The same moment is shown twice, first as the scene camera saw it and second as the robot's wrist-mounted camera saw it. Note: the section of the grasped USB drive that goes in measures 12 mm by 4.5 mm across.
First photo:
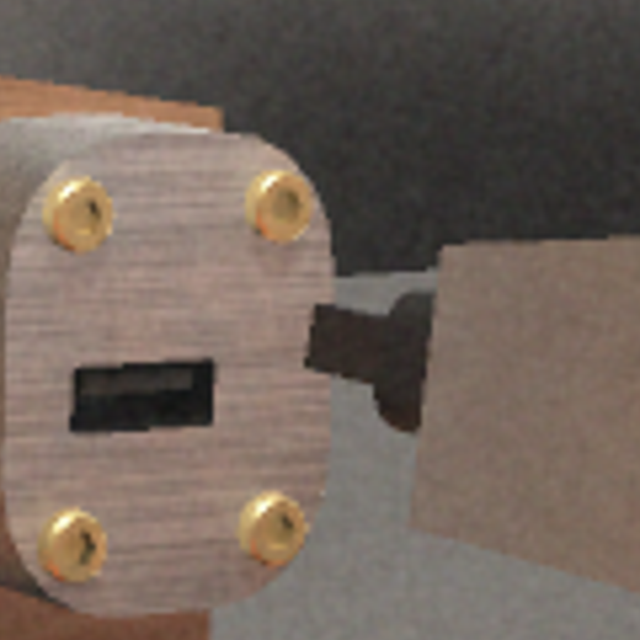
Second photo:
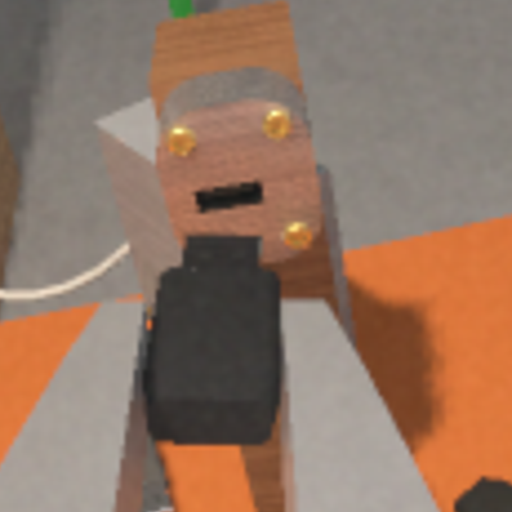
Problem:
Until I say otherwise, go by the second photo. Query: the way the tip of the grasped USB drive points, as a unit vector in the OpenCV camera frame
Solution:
[0.05, -0.52, 0.85]
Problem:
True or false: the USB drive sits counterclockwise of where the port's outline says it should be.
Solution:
False.
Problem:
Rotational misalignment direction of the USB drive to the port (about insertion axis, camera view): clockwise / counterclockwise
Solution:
clockwise
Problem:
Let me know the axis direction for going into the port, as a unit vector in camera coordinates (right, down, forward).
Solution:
[0.00, -0.51, 0.86]
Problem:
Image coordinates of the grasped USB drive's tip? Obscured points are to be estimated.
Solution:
(223,245)
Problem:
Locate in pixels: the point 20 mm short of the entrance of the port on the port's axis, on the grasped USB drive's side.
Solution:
(230,258)
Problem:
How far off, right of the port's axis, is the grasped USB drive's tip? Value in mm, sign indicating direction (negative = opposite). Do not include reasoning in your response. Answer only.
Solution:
-1
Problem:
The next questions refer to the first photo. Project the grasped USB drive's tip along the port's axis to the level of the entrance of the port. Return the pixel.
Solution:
(147,296)
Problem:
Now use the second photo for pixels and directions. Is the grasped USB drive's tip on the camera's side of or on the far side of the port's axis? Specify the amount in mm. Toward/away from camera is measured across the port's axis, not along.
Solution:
camera's side, 7 mm
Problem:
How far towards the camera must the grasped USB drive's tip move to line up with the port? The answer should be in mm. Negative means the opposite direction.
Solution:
-7
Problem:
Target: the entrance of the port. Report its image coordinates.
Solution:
(229,197)
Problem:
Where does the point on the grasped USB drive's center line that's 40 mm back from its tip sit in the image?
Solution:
(209,420)
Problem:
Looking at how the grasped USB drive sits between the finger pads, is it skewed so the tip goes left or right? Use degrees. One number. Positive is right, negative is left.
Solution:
2
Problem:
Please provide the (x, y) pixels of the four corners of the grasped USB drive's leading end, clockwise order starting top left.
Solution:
(185,233), (261,234), (261,257), (186,256)
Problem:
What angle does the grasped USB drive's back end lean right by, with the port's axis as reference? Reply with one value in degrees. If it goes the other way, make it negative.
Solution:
-3
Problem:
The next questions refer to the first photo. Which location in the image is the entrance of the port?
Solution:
(143,396)
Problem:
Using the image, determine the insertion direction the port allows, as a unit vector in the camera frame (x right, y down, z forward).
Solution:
[-0.45, -0.04, 0.89]
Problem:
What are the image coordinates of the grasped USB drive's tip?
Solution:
(381,346)
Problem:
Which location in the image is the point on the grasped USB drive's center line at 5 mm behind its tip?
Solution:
(425,357)
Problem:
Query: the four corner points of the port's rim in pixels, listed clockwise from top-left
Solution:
(71,367), (215,358), (213,425), (70,436)
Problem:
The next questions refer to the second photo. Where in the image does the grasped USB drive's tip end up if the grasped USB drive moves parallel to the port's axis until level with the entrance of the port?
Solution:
(223,163)
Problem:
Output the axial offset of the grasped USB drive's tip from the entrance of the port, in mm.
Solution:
27 mm
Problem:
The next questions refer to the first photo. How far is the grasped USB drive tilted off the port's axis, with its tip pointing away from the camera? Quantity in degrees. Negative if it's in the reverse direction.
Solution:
3
